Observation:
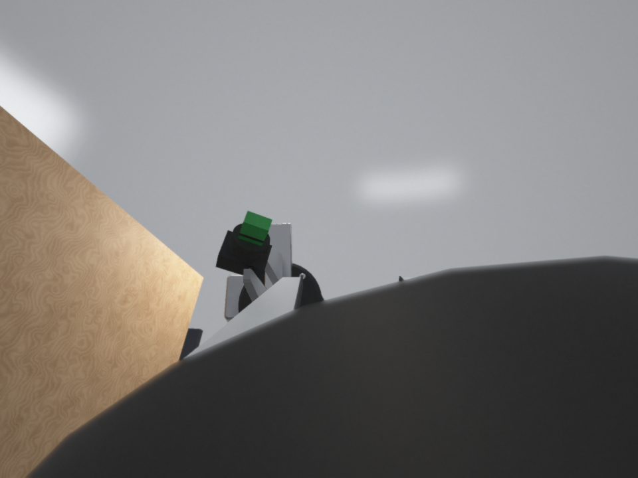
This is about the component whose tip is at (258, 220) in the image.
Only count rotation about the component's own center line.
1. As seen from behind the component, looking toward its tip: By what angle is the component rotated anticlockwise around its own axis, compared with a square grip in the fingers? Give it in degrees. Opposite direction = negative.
+15
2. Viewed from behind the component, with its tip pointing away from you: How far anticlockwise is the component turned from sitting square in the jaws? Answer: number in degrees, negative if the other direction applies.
+15
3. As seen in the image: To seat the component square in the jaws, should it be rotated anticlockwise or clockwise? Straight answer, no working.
Anticlockwise
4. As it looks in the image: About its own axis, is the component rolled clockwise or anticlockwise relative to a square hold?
Clockwise
